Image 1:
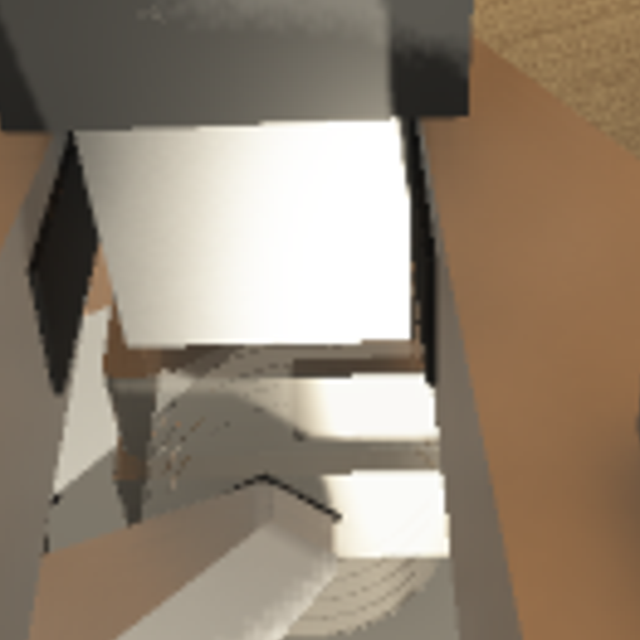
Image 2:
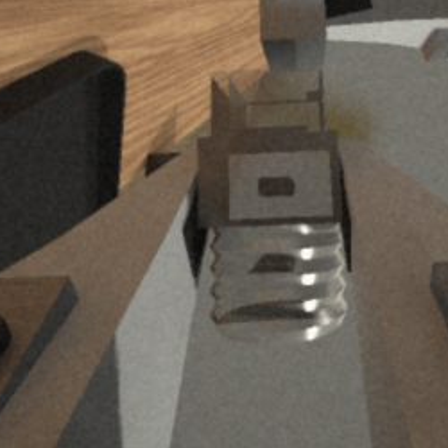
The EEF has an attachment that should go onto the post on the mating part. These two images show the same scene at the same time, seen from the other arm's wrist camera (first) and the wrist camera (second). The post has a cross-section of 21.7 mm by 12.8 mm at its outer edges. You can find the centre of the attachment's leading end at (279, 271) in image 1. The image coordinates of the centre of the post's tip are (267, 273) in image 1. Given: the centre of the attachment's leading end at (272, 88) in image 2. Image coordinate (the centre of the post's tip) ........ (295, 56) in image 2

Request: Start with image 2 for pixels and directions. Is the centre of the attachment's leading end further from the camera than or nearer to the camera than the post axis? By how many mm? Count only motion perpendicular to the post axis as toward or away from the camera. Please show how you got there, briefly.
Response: Image 2: leading end at (272, 88), post at (295, 56)
Image 1: leading end at (279, 271), post at (267, 273)
Let g be the gap along the axis, d the offset away from image 2's camera, and s the offset to the right in image 2
s ≈ -5.3 mm
In image 2 it looks 6.6 mm out along the axis: 0.94 g + 0.33 d + 0.01 s = 6.6
In image 1 it looks 1.0 mm across the axis (right is positive): 1.0 d - 0.07 s = 1.0
Solving: g = 6.9 mm, d = 0.6 mm
=> Further, 0.6 mm
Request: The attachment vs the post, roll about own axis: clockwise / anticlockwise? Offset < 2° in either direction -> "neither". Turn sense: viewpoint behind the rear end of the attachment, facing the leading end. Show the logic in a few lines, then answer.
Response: Across its leading end, its midline runs from (224, 91) to (320, 86)
Matched to the post, that would run from (224, 91) to (320, 86)
So it's rolled about 0°
=> neither
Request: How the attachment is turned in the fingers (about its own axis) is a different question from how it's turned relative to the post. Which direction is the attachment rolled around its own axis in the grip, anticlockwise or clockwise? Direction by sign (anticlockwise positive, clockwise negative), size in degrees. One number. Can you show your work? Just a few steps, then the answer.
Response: Across its leading end, its midline runs from (224, 91) to (320, 86)
Square in the fingers, that would run from (224, 91) to (320, 86)
So it's rolled about 0°
=> 0
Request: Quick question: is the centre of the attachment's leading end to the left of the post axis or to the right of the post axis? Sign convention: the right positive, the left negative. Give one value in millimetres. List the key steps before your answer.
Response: Leading end at (272, 88), post at (295, 56)
Gap along the axis ≈ 6.8 mm
Pushed straight on, it lands at (270, 58)
Its miss has a component of 24.3 px to the left
Scale that way ≈ 4.58 px/mm
Offset = 24.3 / 4.58 = 5.3 mm
=> -5.3
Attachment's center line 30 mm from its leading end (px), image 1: (297, 447)
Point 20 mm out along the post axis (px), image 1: (283, 407)
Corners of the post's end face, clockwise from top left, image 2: (260, 40), (326, 36), (322, 70), (270, 73)
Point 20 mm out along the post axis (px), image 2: (299, 148)
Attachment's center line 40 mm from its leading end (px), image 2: (278, 287)
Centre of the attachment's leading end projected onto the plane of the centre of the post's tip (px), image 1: (273, 221)
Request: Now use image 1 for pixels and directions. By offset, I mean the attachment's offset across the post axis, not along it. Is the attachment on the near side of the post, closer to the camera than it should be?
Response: No
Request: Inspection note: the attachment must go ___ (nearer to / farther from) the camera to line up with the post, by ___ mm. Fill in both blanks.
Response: Nearer to, 5.3 mm
